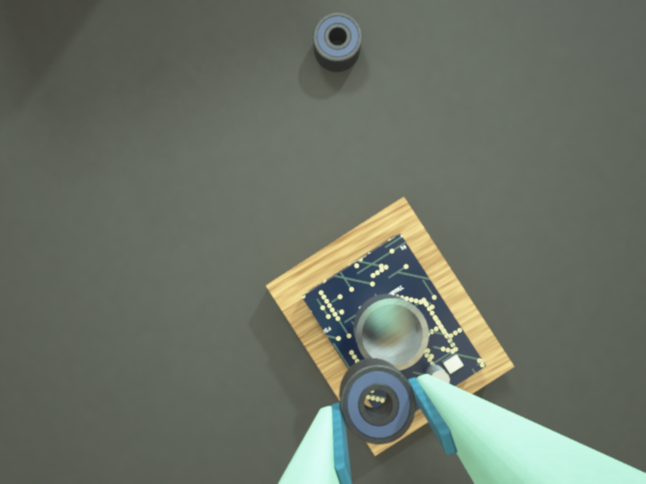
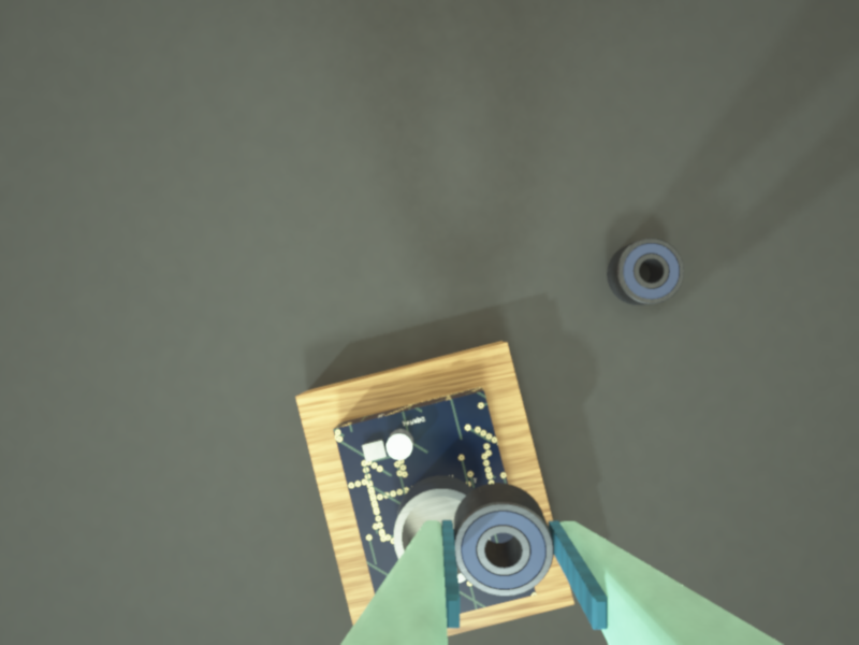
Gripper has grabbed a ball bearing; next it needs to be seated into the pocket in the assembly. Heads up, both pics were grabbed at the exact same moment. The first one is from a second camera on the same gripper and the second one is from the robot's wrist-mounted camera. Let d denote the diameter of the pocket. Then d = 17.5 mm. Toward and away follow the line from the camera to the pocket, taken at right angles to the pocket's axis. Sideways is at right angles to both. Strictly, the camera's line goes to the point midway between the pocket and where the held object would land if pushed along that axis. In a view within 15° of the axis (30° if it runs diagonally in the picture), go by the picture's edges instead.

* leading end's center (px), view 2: [499, 526]
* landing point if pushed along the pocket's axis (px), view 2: [490, 499]
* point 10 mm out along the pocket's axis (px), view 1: [400, 346]

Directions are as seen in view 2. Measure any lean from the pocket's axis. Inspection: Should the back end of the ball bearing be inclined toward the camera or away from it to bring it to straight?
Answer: The back end should be inclined 6° toward the camera.

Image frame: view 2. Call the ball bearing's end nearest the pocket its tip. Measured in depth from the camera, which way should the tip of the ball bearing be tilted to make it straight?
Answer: Away from the camera

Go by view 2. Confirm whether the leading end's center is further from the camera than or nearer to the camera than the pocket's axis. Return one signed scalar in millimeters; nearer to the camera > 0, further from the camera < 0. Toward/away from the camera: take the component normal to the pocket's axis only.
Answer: 6.4

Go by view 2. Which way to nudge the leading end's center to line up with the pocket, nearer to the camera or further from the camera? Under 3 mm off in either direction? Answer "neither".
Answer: further

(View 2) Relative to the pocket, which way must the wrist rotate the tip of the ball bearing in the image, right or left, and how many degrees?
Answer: Left, 4 degrees

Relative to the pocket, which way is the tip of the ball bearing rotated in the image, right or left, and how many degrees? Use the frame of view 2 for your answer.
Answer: Right, 4 degrees
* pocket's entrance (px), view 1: [392, 334]
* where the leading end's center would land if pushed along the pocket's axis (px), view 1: [367, 373]
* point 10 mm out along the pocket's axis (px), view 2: [443, 564]
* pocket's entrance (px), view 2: [441, 537]

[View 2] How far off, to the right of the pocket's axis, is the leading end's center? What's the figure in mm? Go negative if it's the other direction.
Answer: 11.7

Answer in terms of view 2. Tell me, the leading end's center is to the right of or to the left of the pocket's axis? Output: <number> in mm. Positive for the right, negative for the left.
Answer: 11.7
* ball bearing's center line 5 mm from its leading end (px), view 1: [377, 401]
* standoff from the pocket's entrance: 11.9 mm
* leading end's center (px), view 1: [373, 393]

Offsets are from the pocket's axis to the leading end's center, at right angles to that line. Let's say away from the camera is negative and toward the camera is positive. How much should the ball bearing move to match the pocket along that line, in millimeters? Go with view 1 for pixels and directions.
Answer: +6.8 mm

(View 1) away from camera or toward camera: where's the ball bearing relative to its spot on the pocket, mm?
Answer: away from camera, 6.8 mm
